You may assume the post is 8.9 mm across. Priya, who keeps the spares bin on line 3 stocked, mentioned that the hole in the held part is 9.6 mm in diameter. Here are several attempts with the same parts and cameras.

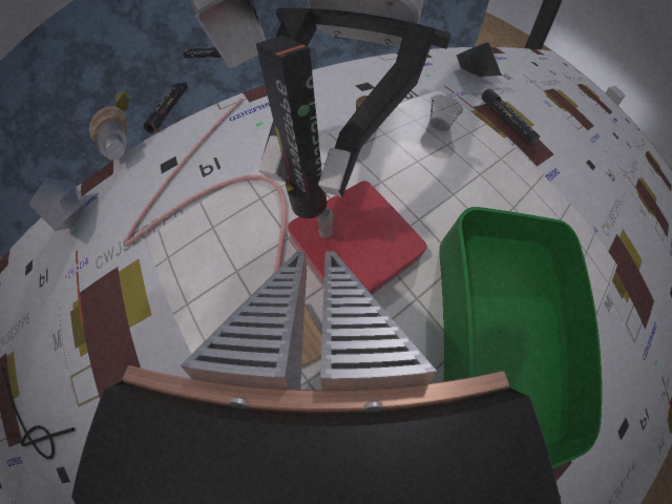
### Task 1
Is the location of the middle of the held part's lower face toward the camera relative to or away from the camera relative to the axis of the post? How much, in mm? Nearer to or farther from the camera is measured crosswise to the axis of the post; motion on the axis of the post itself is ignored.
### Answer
away, 1 mm
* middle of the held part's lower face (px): (309, 203)
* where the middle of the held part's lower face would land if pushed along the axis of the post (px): (310, 211)

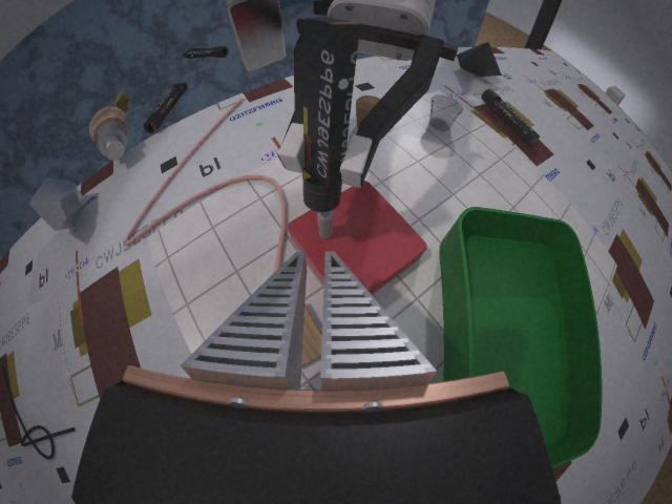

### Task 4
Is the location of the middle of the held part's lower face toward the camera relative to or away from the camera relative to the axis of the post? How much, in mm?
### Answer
0 mm
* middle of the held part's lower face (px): (321, 198)
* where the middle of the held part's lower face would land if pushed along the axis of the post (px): (322, 212)

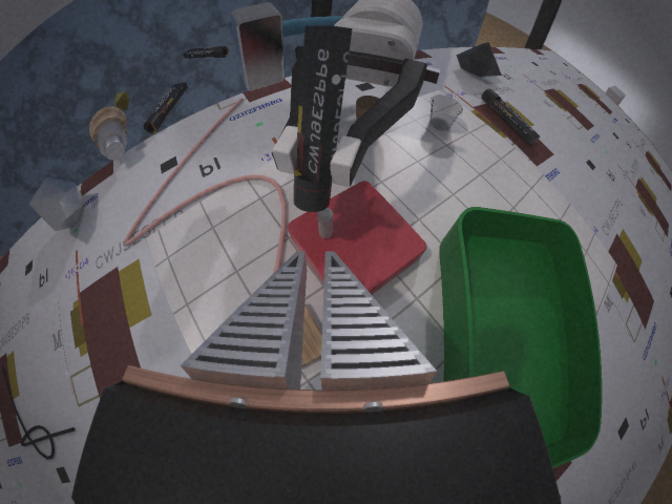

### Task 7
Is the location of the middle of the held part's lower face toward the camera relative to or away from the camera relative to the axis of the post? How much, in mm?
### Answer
away, 1 mm
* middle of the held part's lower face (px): (311, 201)
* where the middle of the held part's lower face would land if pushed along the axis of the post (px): (312, 212)

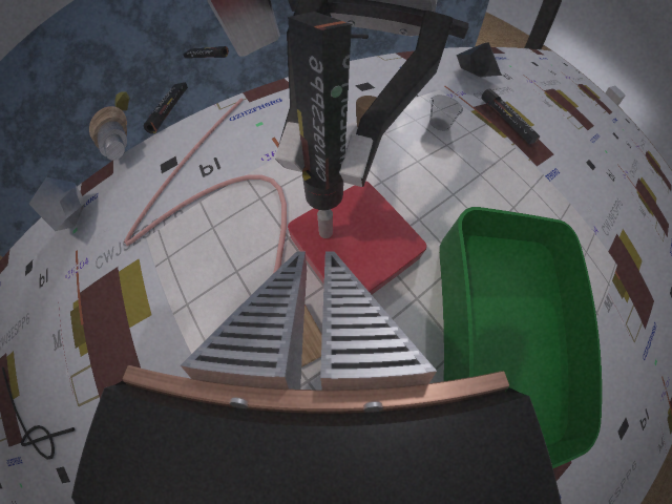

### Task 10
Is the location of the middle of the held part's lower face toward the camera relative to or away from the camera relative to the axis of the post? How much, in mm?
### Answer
0 mm
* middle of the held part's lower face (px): (324, 195)
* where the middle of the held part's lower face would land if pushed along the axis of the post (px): (325, 212)

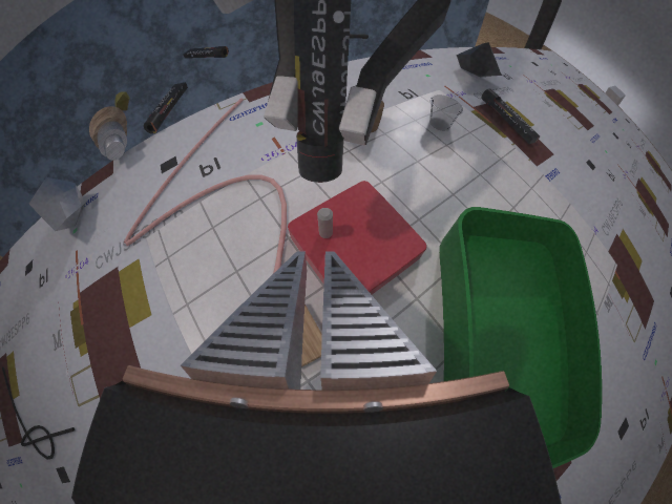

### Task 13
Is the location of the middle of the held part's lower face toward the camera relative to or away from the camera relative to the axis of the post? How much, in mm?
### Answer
toward, 2 mm
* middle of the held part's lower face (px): (320, 170)
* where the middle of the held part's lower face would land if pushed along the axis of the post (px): (323, 215)

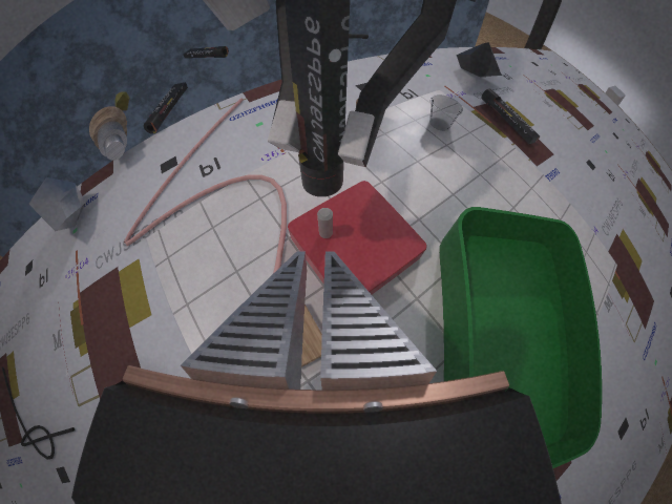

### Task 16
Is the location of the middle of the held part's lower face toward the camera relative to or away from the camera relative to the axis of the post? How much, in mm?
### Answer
toward, 1 mm
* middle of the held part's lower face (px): (322, 181)
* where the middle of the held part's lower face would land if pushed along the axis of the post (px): (324, 214)

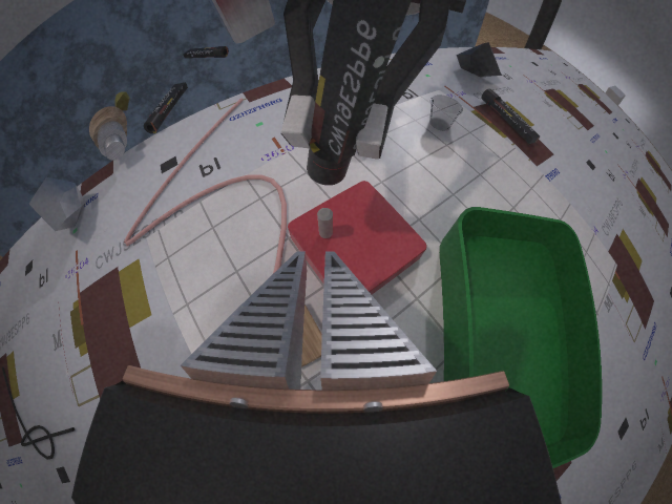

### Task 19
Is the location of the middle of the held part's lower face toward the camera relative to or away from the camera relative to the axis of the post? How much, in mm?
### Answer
away, 6 mm
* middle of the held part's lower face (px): (326, 169)
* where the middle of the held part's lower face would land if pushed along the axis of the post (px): (327, 204)

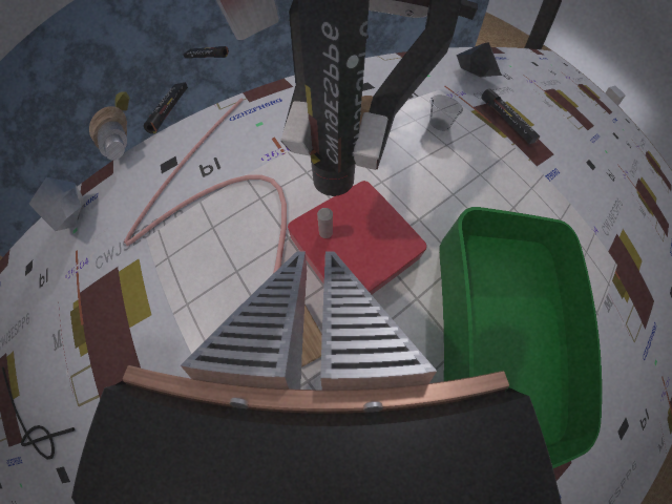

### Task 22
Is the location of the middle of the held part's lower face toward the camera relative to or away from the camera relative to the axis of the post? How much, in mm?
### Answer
0 mm
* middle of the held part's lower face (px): (333, 179)
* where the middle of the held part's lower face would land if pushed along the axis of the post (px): (333, 212)
